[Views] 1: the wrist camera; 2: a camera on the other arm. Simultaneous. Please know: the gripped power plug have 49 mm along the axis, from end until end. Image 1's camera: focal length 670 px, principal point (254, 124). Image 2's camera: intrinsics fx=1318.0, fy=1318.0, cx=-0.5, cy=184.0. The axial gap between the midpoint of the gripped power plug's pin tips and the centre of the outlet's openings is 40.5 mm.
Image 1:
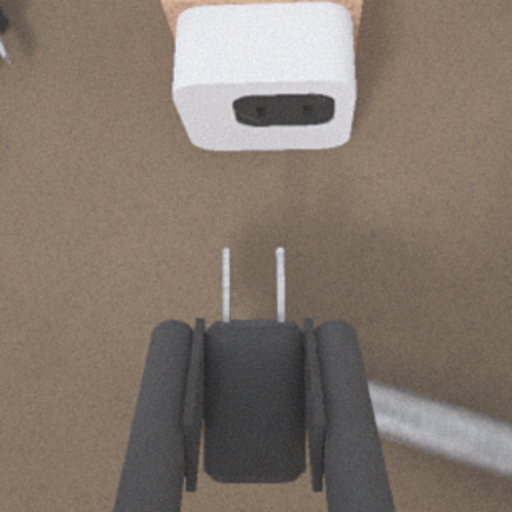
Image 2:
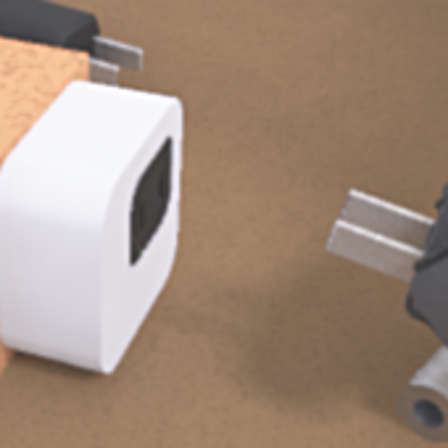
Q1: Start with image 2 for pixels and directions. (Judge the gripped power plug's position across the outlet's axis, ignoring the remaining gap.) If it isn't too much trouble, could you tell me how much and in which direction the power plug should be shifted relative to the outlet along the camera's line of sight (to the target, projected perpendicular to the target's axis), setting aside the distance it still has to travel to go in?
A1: 12.1 mm away from the camera
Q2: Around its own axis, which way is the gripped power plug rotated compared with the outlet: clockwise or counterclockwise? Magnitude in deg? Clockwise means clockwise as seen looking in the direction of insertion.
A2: clockwise, 4.2°
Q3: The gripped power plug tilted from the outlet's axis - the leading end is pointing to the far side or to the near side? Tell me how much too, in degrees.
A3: near side, 6.3°
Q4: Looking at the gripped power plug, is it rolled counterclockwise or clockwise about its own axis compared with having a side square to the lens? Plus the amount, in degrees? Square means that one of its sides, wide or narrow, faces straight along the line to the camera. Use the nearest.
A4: counterclockwise, 30.5°
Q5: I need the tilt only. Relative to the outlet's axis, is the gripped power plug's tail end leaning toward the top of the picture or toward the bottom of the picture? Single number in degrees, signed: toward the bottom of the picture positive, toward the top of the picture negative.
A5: +9.3
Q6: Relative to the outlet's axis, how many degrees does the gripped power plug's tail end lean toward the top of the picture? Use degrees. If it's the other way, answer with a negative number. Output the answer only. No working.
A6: -9.3
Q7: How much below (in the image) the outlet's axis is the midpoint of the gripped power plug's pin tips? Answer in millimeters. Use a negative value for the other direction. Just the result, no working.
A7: -4.4
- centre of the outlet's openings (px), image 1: (284, 111)
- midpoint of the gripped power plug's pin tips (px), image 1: (253, 248)
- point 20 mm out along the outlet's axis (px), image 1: (285, 180)
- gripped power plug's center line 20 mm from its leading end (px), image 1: (254, 335)
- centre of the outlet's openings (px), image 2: (151, 201)
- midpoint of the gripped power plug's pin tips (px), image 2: (338, 219)
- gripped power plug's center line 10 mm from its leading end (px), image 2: (388, 238)
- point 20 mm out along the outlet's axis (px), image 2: (242, 221)
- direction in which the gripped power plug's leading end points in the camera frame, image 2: [-0.89, -0.36, 0.26]
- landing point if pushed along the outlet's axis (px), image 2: (140, 177)
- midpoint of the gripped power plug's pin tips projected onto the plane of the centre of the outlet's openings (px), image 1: (254, 96)
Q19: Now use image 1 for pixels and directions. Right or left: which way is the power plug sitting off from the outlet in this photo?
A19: left
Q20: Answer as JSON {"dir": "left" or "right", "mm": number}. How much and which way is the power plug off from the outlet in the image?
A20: {"dir": "left", "mm": 8.0}
